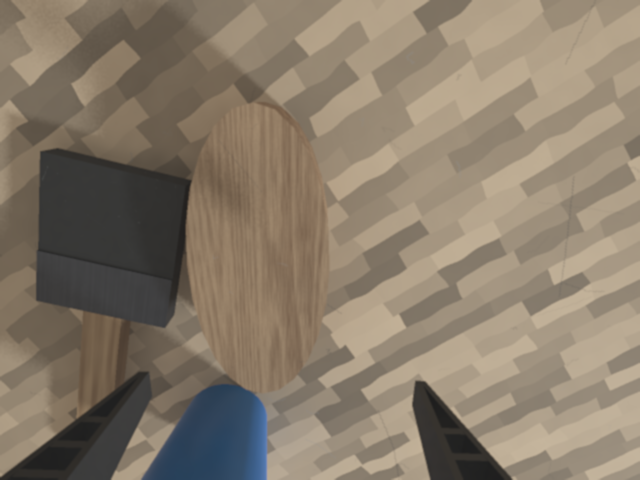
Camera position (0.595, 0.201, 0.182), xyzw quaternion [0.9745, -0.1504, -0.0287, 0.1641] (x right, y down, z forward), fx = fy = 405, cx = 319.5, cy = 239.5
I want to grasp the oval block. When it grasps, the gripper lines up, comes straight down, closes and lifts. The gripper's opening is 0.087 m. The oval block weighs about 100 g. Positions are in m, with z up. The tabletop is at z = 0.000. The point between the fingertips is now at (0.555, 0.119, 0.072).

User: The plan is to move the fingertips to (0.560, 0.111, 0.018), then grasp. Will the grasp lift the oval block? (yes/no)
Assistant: no

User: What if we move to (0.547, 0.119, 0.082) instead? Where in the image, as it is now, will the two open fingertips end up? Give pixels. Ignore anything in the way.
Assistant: (113, 412) and (394, 422)

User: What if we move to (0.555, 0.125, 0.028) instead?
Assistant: (185, 304) and (388, 311)
